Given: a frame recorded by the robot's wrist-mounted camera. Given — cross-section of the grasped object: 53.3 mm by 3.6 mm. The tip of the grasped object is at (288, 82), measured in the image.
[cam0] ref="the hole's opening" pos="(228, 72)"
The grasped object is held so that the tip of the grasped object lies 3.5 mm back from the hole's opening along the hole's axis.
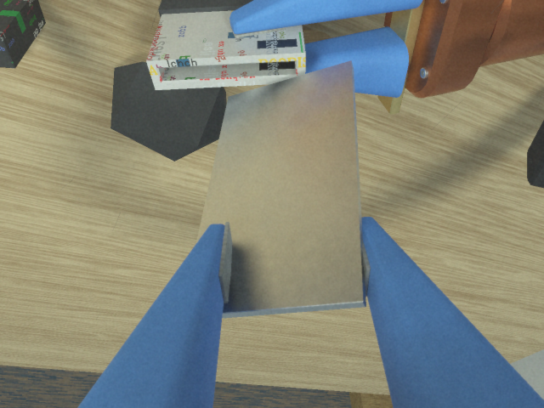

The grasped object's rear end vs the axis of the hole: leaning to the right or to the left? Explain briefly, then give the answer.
Leading end at (288, 82)
50 mm back along its center line: (279, 176)
If it were straight, that would be at (294, 168)
The difference has a component of 14.6 px to the left
At about 2.99 px/mm, that's 14.6 / 2.99 = 4.9 mm
Its rear end leans asin(4.9 / 50) = 6° that way, so its leading end points to the right
So: left

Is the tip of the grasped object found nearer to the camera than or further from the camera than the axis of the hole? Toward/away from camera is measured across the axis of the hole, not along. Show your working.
Leading end at (288, 82), hole at (228, 72)
Gap along the axis ≈ 3.5 mm
Pushed straight in, it lands at (287, 77)
Its miss has a component of 4.4 px further from the camera
Scale that way ≈ 2.19 px/mm
Offset = 4.4 / 2.19 = 2.0 mm
So: further

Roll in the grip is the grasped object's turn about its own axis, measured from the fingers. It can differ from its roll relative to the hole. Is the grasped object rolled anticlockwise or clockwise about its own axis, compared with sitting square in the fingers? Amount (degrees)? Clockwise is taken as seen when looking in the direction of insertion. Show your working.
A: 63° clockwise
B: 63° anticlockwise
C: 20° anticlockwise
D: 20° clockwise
Across its leading end, its midline runs from (230, 99) to (352, 64)
Square in the fingers, that would run from (223, 81) to (353, 83)
So it's rolled about 20° anticlockwise
So: C

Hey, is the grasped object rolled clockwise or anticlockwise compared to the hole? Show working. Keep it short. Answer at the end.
Across its leading end, its midline runs from (230, 99) to (352, 64)
Matched to the hole, that would run from (223, 81) to (354, 83)
So it's rolled about 20° anticlockwise
So: anticlockwise

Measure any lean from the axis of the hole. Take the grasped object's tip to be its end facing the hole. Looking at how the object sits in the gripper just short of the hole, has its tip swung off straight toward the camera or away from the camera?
Its tip has swung 5° toward the camera.

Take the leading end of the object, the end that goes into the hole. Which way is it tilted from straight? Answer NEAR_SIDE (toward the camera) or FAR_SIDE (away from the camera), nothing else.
NEAR_SIDE
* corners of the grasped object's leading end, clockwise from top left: (228, 96), (351, 60), (353, 67), (232, 102)
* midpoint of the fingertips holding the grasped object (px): (291, 232)
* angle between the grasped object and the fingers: 18°
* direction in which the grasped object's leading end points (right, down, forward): [0.07, -0.82, 0.57]
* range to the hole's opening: 17.5 cm
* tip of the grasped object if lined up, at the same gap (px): (227, 76)
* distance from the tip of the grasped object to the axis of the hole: 24.5 mm
